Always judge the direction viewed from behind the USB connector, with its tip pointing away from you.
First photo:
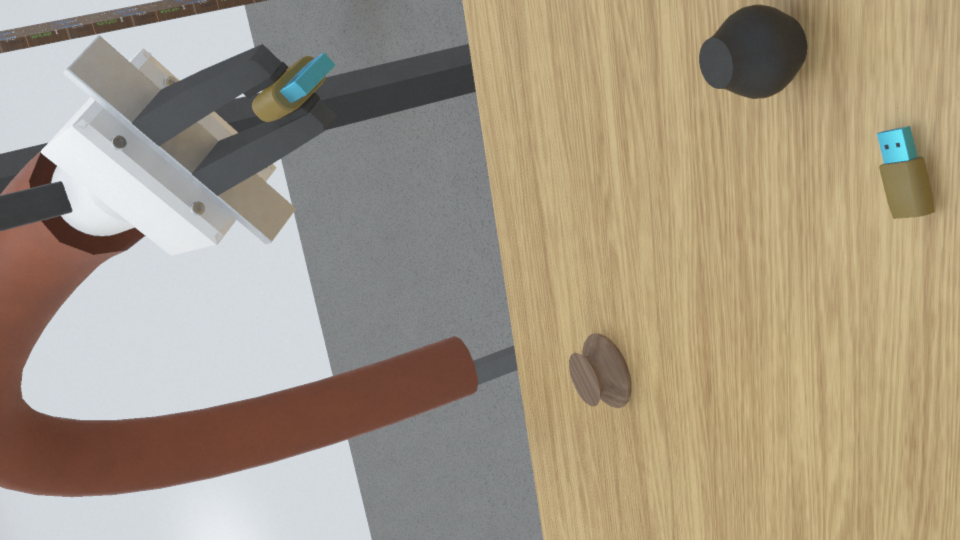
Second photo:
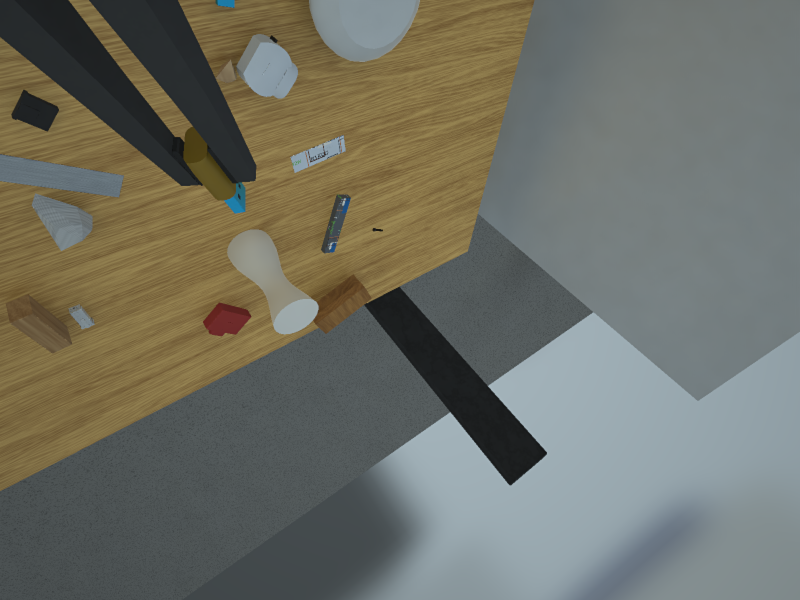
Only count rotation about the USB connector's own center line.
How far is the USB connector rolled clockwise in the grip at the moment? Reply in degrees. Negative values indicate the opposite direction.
-5
